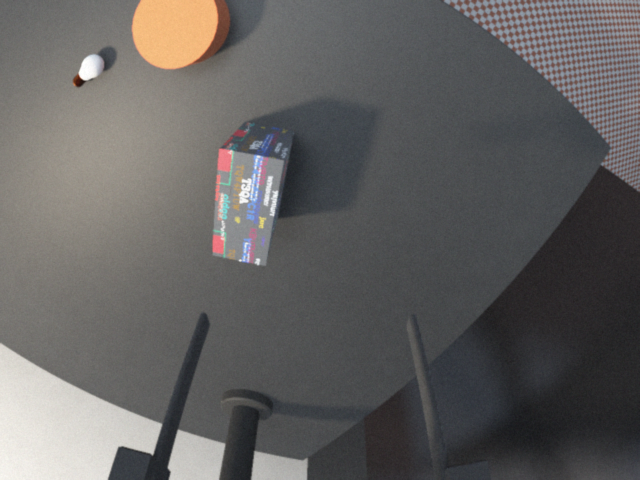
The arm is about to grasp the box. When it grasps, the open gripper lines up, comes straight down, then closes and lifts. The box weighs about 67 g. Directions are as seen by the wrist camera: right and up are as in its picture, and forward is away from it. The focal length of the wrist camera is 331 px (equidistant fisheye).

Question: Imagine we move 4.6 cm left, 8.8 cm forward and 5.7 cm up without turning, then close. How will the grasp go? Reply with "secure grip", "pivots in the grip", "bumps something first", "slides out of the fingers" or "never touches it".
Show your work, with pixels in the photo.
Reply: Open fingertips: (189, 212) and (310, 210)
Their height above the table: 6.8 cm
Way in: clear.
The fingers overlap it by 0.4 cm from their tips.
They meet a corner or a slope.
That's too steep for friction to hold.
Answer: slides out of the fingers
